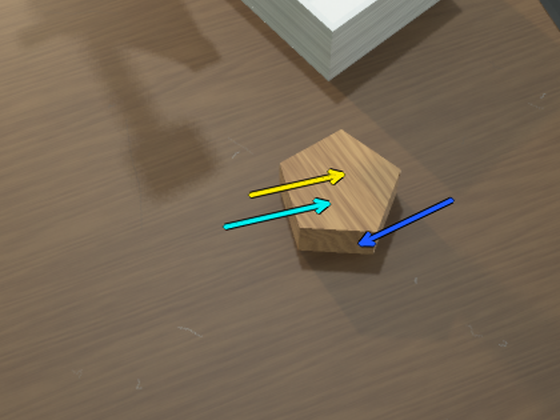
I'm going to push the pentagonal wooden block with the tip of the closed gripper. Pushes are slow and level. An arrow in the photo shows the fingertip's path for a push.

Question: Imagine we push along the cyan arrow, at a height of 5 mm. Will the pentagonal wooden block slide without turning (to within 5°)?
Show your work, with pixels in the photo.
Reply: The push goes from [225, 226] to [327, 203].
In the photo, it goes mostly right.
The center of mass is at [338, 195]. Projected to the push's height, it's at [337, 203].
The push's line passes through the center of mass.
Pushing right, through the center of mass, slides it with almost no turn.
Answer: Yes
